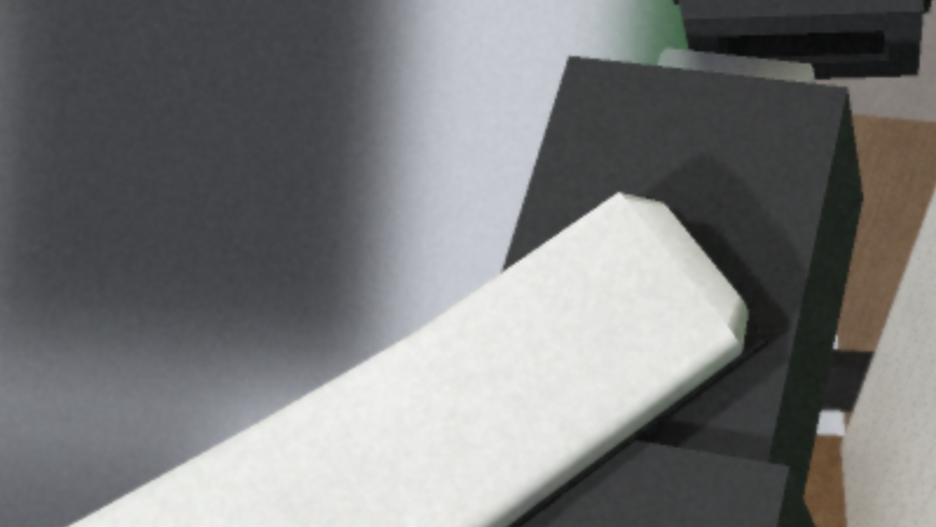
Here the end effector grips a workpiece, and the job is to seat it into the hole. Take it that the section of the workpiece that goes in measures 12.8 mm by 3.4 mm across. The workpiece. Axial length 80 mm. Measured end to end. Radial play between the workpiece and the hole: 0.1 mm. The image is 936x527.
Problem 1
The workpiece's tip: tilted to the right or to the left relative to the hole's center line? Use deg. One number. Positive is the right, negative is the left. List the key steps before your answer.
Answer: Tip at [740, 66]
30 mm back along its center line: [654, 410]
If it were straight, that would be at [739, 417]
The difference has a component of 85.6 px to the left
At about 13.6 px/mm, that's 85.6 / 13.6 = 6.3 mm
Its back end leans asin(6.3 / 30) = 12° that way, so its tip points to the right
So: 12
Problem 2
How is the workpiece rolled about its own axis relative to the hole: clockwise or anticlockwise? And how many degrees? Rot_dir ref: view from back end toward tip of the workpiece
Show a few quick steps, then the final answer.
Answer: Across its tip, its midline runs from [670, 58] to [813, 74]
Matched to the hole, that would run from [669, 55] to [813, 77]
So it's rolled about 4° anticlockwise
So: Anticlockwise, 4 degrees
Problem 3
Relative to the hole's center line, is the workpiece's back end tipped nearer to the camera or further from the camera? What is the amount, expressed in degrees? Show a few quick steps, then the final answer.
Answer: If it were straight, the workpiece would be seen about 58° from end-on
It's seen about 60° from end-on
Its back end leans 60 - 58 = 2° further from the camera, so its tip points nearer to the camera
So: Further, 2 degrees
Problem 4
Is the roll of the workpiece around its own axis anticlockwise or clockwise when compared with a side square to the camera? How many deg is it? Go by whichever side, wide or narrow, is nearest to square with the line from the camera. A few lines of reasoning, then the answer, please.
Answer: Across its tip, its midline runs from [670, 58] to [813, 74]
Square to the camera, that would run from [668, 47] to [812, 85]
So it's rolled about 16° anticlockwise
So: Anticlockwise, 16 degrees
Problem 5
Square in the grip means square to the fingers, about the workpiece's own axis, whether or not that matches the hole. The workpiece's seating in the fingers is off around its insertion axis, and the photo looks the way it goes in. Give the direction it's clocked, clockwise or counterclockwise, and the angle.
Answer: counterclockwise, 3°
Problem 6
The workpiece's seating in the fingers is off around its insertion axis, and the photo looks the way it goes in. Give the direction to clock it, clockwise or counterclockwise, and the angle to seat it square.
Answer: clockwise, 3°
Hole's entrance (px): [804, 48]
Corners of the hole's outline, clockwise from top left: [723, 39], [884, 33], [883, 58], [727, 63]
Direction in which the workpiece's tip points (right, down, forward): [0.20, -0.91, 0.37]
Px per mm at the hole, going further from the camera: 6.7
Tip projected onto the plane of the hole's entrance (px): [741, 51]
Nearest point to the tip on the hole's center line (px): [805, 63]
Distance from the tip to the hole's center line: 5.3 mm
